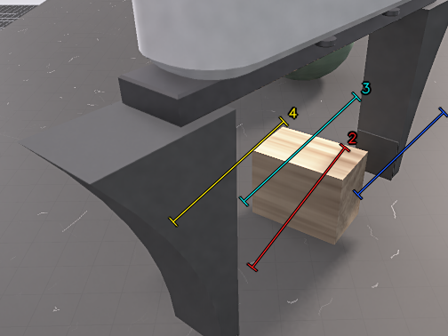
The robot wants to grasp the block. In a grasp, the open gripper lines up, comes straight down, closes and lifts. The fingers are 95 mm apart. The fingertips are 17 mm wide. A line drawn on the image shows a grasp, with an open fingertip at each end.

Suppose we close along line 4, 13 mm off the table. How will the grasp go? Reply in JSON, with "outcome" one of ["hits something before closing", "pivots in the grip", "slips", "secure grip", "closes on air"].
{"outcome": "closes on air"}
